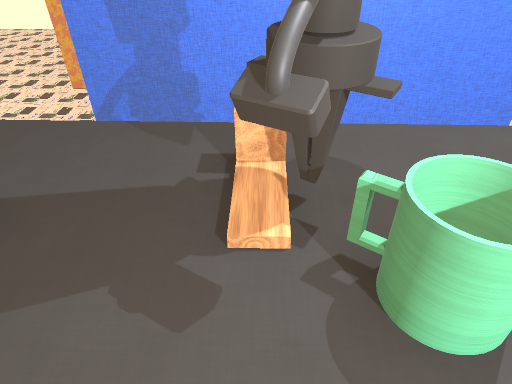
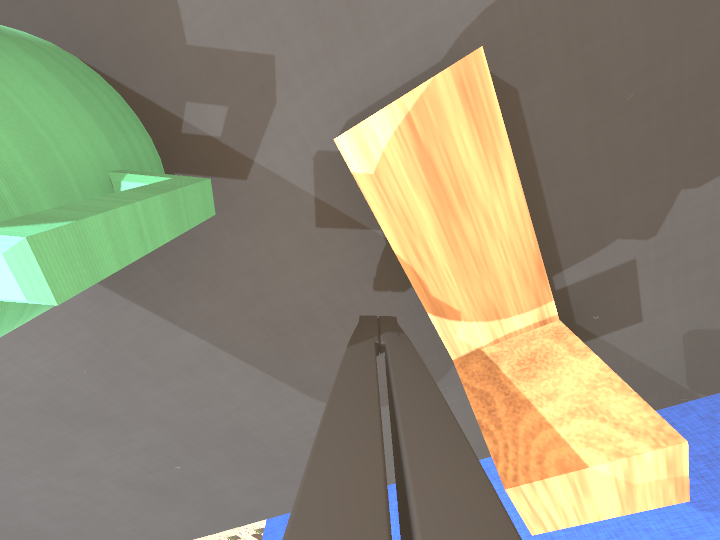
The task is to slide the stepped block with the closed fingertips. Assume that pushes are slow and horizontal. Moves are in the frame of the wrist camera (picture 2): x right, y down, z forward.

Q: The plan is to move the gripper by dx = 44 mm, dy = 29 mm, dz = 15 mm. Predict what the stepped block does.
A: It slides, and turns counterclockwise by about 20° (seen from above).

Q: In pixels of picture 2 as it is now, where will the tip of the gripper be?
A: (469, 378)

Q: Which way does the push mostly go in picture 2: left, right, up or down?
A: right

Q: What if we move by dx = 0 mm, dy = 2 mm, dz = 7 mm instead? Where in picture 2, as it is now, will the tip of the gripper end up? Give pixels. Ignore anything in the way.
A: (376, 324)

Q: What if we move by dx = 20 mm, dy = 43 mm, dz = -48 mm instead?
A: (470, 535)

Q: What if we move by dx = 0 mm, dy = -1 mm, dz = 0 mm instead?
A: (377, 319)

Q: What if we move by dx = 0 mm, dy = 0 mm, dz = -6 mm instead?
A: (378, 325)
